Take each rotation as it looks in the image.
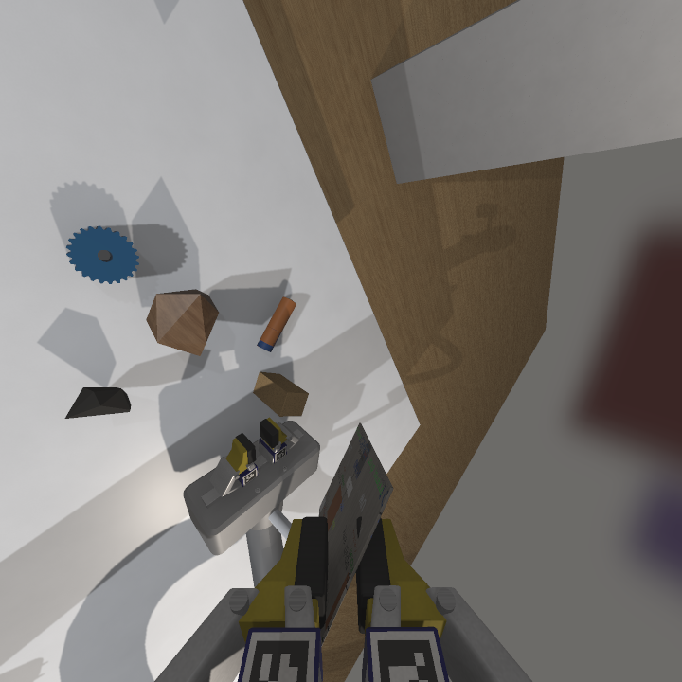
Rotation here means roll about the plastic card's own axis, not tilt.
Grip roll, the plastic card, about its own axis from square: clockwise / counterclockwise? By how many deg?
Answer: clockwise, 26.1 degrees
